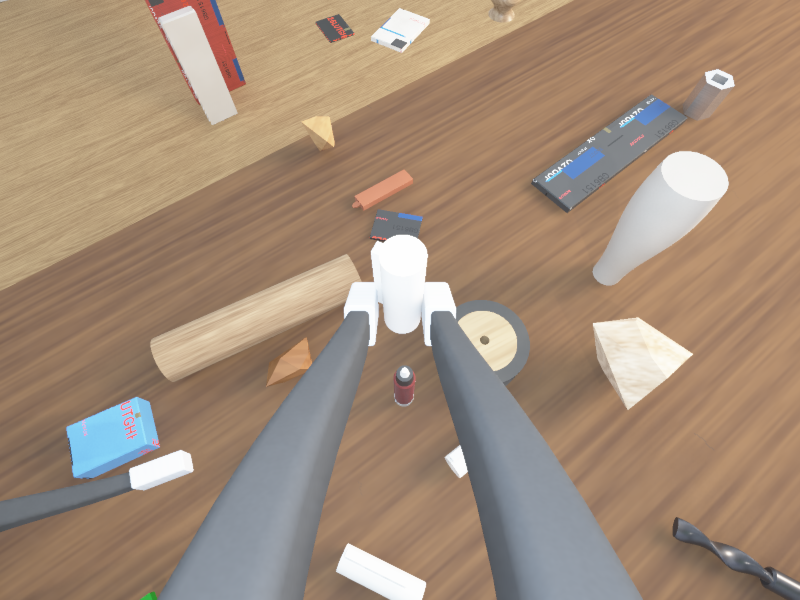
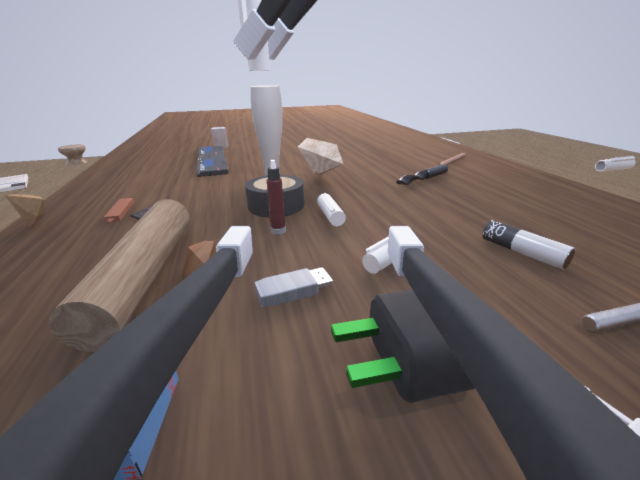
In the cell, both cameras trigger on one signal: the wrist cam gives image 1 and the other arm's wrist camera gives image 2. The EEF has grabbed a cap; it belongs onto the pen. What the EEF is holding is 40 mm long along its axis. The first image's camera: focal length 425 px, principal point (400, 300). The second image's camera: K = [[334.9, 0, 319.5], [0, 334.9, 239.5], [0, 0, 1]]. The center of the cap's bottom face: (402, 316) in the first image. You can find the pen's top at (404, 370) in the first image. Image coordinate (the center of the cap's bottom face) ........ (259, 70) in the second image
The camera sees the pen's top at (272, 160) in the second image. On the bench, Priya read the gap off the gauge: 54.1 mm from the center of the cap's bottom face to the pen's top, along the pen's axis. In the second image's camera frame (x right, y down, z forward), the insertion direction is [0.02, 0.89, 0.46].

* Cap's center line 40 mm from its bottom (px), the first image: (403, 256)
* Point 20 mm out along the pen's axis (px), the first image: (405, 356)
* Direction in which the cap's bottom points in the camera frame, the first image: [0.00, 0.43, 0.90]
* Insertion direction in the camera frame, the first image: [0.00, 0.43, 0.90]
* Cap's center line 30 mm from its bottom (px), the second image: (254, 10)
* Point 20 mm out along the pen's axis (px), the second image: (270, 129)
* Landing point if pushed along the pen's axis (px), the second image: (267, 160)
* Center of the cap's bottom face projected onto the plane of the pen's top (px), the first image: (401, 363)
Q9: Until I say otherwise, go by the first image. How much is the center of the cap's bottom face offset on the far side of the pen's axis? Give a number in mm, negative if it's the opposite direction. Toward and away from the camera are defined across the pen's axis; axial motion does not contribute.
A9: 3.2
